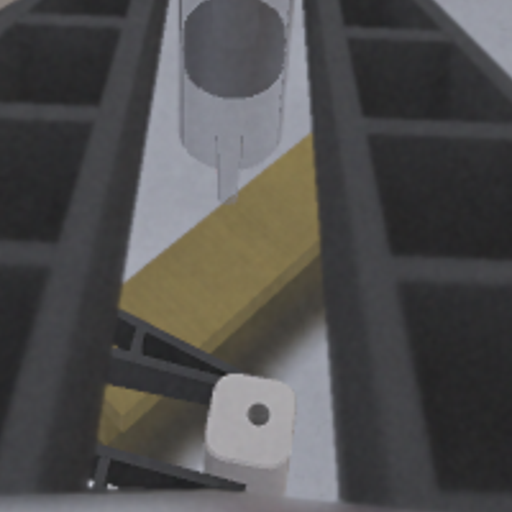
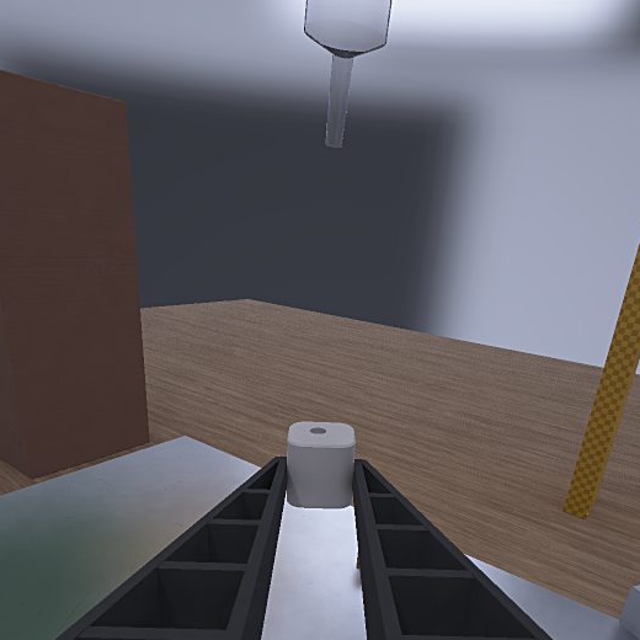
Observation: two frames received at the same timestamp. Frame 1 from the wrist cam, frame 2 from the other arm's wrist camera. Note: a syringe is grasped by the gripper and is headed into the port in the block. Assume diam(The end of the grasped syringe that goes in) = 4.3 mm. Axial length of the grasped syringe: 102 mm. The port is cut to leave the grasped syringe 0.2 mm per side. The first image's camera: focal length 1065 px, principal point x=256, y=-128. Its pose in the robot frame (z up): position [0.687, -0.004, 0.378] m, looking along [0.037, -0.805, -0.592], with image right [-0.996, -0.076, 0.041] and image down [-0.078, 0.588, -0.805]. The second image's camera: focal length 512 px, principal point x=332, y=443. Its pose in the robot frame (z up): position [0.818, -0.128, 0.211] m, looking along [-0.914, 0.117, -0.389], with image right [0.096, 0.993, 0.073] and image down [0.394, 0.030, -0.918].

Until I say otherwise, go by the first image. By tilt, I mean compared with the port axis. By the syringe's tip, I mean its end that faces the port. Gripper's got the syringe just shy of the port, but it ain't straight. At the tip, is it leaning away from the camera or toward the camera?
Away
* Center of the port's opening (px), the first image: x=258, y=414
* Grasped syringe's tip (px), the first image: x=227, y=196
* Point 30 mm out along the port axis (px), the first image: x=265, y=330
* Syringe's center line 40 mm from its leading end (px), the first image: x=234, y=37
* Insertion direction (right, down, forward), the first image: [-0.04, 0.82, 0.57]
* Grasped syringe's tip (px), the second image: x=333, y=146
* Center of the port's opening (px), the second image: x=318, y=430
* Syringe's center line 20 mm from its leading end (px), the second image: x=345, y=31
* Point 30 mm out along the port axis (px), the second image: x=321, y=322
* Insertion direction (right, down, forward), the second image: [-0.04, 0.92, 0.39]
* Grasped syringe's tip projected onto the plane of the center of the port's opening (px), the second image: x=322, y=442
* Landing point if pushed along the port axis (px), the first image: x=217, y=413
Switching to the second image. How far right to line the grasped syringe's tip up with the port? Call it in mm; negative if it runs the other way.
-1.3
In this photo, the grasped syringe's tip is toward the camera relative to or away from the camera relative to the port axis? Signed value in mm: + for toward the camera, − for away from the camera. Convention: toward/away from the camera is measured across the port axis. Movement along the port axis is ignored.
8.4
